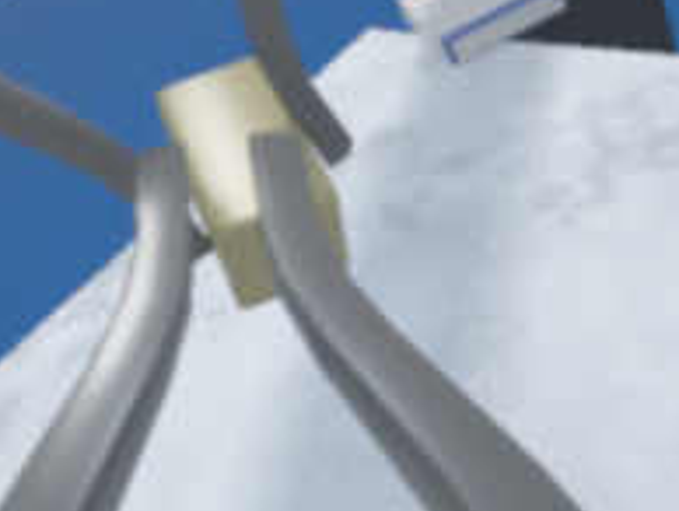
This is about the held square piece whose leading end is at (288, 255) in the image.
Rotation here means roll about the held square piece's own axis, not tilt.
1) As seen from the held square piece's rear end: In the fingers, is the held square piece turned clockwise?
No
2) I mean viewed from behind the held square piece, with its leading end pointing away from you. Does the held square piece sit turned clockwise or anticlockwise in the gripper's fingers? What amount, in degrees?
20.9° anticlockwise
